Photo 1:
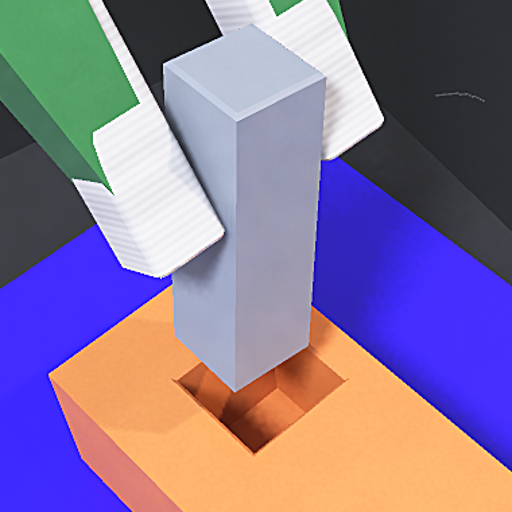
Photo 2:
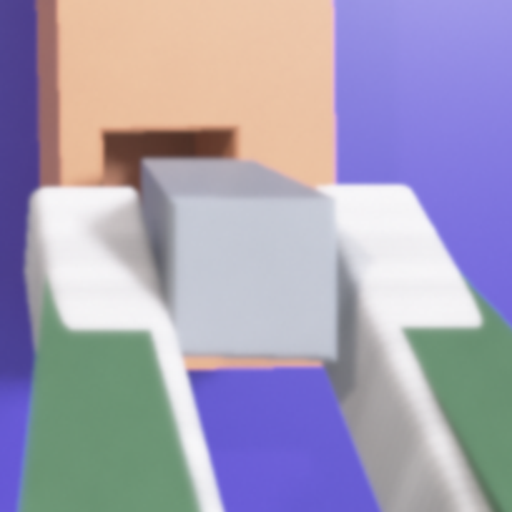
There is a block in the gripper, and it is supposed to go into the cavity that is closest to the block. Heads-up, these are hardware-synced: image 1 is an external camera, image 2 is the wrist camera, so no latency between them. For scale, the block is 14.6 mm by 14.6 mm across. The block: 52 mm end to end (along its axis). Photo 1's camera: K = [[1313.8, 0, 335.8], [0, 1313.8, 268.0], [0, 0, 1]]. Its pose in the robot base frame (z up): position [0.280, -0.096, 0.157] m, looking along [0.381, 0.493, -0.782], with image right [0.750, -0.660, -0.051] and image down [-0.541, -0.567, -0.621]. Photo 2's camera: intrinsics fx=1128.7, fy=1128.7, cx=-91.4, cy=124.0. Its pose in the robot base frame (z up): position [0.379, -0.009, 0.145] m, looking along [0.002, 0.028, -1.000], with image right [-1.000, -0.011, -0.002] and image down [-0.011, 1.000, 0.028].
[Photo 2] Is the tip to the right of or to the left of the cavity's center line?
Right

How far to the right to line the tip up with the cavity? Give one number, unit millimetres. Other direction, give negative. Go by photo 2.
-1.4

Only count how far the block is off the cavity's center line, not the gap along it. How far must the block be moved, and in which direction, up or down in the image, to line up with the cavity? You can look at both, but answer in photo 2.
1.3 mm up

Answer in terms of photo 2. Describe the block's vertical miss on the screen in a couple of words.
Too far down

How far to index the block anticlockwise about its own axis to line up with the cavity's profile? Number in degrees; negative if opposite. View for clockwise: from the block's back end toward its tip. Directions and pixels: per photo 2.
1

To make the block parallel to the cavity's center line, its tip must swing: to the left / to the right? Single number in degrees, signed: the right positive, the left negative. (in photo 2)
-9

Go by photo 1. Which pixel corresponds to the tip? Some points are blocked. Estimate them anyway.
(241, 343)

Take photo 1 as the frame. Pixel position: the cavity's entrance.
(259, 378)

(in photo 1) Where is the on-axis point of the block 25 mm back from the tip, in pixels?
(242, 225)

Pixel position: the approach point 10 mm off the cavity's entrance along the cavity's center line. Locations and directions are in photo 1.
(253, 342)

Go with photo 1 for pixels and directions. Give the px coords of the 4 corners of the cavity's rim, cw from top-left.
(176, 378), (265, 310), (344, 378), (254, 451)

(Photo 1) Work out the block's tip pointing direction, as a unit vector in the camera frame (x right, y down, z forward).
[-0.06, 0.70, 0.71]

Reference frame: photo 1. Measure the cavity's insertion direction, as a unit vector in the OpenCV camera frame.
[0.05, 0.62, 0.78]

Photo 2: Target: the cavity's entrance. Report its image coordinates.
(170, 196)

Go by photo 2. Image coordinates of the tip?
(196, 213)

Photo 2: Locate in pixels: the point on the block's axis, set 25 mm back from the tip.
(217, 238)

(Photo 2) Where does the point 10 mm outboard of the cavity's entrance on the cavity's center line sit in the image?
(187, 203)

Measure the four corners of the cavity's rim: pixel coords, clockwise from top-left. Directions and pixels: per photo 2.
(102, 132), (235, 129), (237, 261), (105, 264)

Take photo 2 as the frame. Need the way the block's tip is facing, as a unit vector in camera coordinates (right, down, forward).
[0.16, -0.04, 0.99]

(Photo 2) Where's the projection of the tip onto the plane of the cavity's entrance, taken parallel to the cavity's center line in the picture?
(179, 205)

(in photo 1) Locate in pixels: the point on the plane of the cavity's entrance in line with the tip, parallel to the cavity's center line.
(248, 378)
